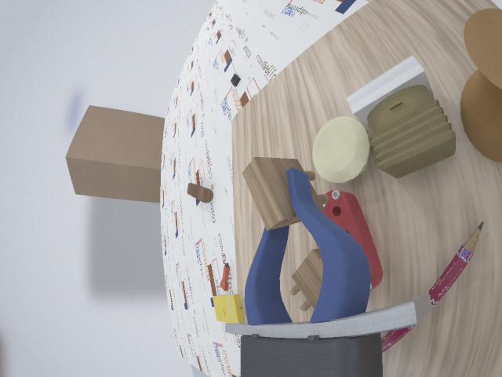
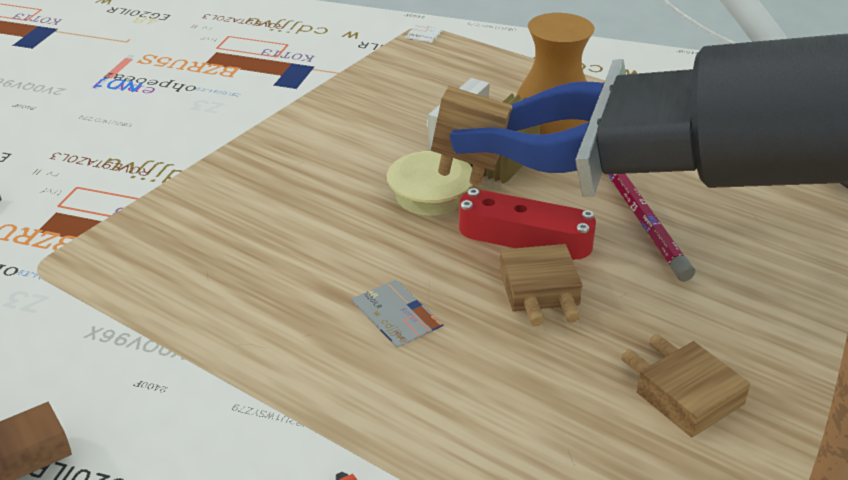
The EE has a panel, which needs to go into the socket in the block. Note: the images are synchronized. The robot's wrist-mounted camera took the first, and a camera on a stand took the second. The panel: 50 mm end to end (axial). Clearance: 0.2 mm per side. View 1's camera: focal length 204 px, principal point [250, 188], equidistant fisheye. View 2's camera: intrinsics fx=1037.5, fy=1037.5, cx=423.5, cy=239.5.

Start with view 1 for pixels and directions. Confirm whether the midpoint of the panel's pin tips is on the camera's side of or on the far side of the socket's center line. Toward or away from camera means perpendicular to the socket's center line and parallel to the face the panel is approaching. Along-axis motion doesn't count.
Far side
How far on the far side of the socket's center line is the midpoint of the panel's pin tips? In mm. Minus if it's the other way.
12.7
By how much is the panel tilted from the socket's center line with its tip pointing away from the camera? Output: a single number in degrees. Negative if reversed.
4
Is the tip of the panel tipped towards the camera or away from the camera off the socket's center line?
Away
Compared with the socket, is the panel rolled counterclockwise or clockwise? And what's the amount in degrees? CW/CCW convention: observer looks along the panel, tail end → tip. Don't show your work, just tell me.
Counterclockwise, 2°
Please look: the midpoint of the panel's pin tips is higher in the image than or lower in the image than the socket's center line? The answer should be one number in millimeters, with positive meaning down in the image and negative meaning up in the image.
-22.4
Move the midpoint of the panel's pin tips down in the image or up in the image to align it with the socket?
Down
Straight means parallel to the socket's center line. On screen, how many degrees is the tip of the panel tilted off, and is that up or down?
10°, up
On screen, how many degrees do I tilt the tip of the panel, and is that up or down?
10°, down
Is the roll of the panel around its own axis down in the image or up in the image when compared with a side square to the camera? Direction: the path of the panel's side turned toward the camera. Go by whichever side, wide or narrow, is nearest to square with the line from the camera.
Up
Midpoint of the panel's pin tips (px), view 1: [318, 187]
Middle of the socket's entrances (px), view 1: [341, 223]
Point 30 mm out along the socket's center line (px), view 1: [313, 224]
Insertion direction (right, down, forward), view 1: [0.83, 0.10, 0.55]
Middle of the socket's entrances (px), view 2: [504, 205]
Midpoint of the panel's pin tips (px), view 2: [459, 177]
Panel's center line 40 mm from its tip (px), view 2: [473, 117]
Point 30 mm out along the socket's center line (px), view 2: [507, 158]
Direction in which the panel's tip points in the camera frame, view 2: [-0.16, 0.73, 0.67]
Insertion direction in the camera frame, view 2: [0.00, 0.80, 0.61]
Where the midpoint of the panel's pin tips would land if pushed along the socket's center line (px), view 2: [458, 195]
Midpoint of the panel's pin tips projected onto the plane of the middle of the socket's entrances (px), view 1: [328, 189]
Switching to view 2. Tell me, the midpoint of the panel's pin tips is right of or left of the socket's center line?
Left
